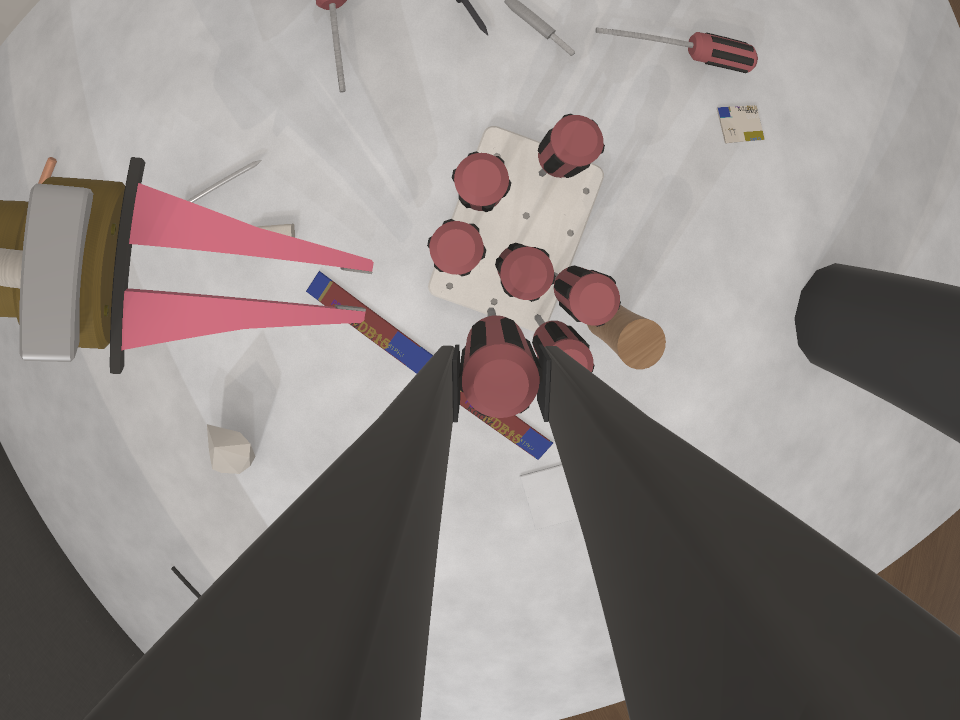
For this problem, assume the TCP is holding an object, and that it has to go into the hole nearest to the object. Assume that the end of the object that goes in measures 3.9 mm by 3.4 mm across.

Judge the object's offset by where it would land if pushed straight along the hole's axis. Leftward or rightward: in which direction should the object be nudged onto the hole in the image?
Rightward
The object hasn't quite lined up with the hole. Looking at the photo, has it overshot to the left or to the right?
It has overshot to the left.
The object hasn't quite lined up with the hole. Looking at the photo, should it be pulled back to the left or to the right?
It should be pulled back to the right.
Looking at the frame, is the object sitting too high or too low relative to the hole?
Too high
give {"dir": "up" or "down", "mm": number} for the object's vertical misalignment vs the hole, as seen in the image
{"dir": "up", "mm": 4}
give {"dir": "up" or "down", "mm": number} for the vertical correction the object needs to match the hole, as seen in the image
{"dir": "down", "mm": 4}
